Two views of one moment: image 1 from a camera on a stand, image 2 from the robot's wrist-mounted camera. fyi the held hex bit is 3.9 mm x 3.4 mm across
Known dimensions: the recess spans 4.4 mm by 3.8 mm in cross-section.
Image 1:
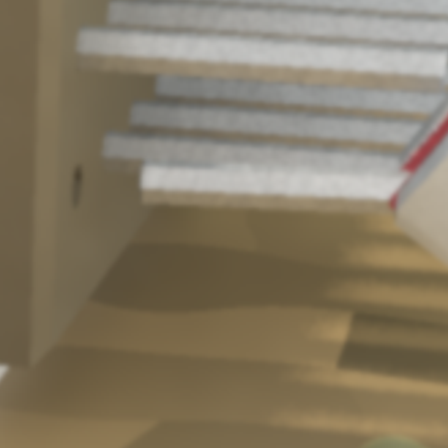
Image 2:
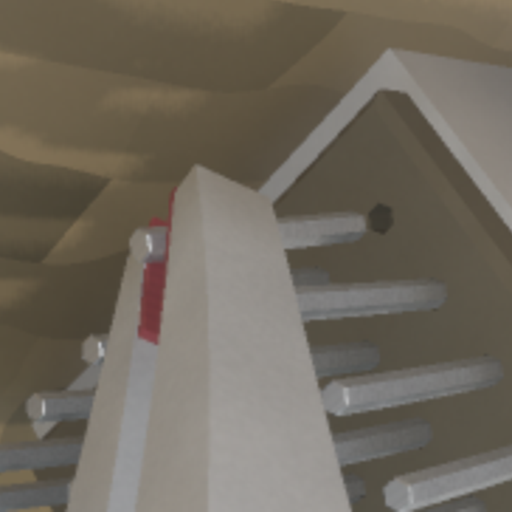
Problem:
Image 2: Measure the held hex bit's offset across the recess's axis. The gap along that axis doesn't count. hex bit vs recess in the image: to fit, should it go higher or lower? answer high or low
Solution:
high
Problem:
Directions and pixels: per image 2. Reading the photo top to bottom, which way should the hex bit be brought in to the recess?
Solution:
Toward the top
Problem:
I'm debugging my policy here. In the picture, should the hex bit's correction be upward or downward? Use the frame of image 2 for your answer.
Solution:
Upward
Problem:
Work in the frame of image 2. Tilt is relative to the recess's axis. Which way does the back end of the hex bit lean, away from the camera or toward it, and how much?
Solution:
Away from the camera, 4 degrees.
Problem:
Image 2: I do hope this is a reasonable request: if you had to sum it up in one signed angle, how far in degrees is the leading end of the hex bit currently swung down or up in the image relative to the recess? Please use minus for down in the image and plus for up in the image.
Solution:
+4°
